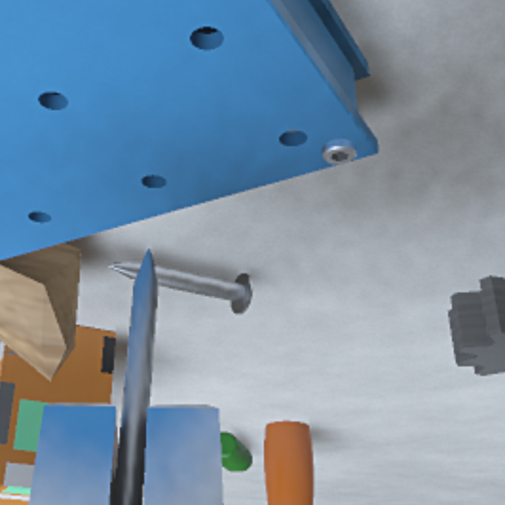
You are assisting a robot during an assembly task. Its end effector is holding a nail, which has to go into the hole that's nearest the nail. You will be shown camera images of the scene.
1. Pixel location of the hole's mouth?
(153, 181)
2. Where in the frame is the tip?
(149, 249)
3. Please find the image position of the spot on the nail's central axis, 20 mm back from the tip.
(139, 358)
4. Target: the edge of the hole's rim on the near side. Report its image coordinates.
(154, 175)
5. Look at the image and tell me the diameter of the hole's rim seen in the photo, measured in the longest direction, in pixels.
25
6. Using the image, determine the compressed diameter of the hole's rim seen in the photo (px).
13
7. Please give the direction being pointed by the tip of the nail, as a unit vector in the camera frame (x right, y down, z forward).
[0.06, -0.87, 0.49]
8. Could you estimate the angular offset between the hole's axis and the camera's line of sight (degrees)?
59
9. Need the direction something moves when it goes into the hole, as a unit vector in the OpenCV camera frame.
[0.03, -0.87, 0.49]
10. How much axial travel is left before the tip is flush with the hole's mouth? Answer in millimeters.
17 mm
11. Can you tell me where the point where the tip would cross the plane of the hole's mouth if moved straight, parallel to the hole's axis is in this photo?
(153, 169)
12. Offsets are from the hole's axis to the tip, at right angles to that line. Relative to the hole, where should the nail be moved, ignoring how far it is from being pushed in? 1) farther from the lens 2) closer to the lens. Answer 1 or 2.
1
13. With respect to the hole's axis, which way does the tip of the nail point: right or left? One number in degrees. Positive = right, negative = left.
1
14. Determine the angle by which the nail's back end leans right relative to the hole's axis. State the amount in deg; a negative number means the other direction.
-1
